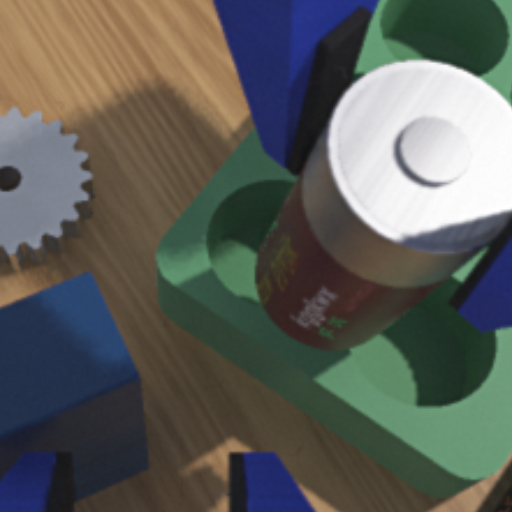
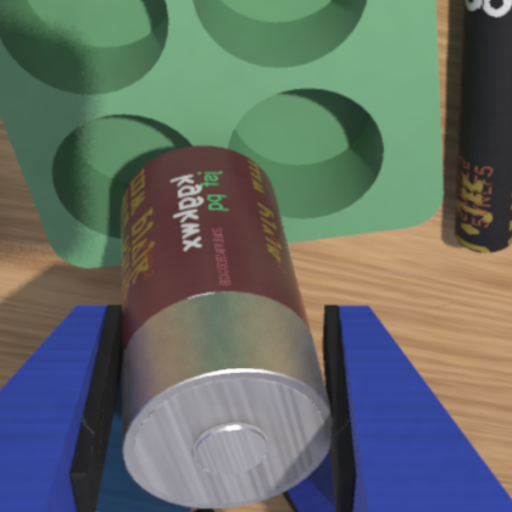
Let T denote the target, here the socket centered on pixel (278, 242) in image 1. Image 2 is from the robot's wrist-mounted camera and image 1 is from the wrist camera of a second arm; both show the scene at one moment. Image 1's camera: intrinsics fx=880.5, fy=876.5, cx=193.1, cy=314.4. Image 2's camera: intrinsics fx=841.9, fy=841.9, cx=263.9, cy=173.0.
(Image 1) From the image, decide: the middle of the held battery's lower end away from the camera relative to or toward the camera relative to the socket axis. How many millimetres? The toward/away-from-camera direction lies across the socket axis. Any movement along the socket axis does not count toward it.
Toward, 8.7 mm
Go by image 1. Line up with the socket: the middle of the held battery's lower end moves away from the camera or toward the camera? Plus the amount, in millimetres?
Away, 8.7 mm
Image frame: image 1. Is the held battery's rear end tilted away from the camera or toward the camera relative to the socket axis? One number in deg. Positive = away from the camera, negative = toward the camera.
-3
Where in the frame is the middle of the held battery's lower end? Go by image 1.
(327, 278)
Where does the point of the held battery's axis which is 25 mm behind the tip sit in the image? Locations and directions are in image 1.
(362, 237)
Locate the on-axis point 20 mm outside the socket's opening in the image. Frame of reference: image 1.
(289, 200)
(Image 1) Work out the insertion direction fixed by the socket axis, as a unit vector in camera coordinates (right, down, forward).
[-0.03, 0.37, 0.93]
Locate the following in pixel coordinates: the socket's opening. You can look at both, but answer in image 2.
(129, 180)
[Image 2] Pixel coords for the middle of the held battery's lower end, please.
(199, 209)
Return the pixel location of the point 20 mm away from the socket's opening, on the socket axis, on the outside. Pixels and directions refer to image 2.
(118, 238)
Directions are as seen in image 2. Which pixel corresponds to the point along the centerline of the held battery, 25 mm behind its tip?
(209, 288)
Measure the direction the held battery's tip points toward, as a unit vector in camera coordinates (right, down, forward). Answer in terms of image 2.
[-0.14, -0.56, 0.81]
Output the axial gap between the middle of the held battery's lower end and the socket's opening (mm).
7.8 mm
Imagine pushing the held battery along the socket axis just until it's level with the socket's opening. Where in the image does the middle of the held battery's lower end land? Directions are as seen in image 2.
(201, 188)
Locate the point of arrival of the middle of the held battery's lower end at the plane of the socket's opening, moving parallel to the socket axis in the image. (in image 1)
(322, 292)
